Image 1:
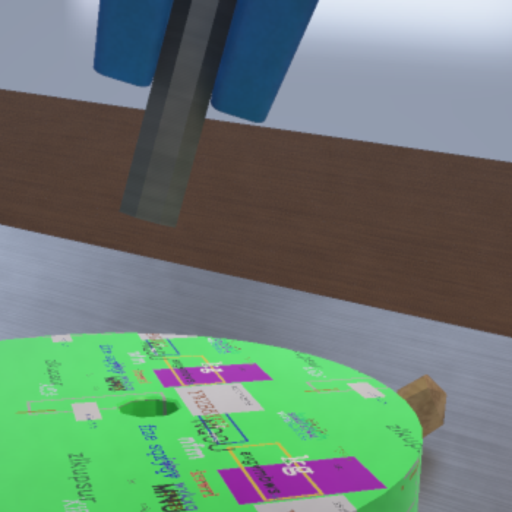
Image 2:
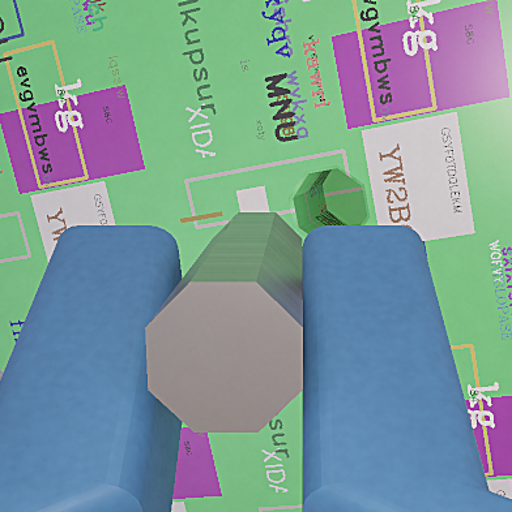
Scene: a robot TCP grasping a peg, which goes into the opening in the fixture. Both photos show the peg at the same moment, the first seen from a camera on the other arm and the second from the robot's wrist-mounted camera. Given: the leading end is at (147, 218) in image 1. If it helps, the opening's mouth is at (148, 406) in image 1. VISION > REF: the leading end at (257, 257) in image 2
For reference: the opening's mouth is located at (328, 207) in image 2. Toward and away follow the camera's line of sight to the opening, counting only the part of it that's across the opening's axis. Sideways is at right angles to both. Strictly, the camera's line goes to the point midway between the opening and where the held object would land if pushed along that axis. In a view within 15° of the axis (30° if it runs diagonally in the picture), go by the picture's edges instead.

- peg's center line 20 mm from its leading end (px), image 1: (178, 102)
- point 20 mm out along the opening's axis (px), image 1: (147, 298)
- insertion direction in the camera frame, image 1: [-0.03, 0.96, 0.26]
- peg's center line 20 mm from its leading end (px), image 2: (246, 290)
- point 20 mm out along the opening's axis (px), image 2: (291, 229)
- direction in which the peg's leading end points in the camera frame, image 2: [0.00, -0.25, 0.97]
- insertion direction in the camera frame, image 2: [0.26, -0.29, 0.92]
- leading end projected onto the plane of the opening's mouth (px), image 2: (330, 212)
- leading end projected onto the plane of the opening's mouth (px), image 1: (149, 407)

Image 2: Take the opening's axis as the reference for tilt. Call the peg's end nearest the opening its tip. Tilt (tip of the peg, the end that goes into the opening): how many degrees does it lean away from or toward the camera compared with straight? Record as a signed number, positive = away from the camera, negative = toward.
14°
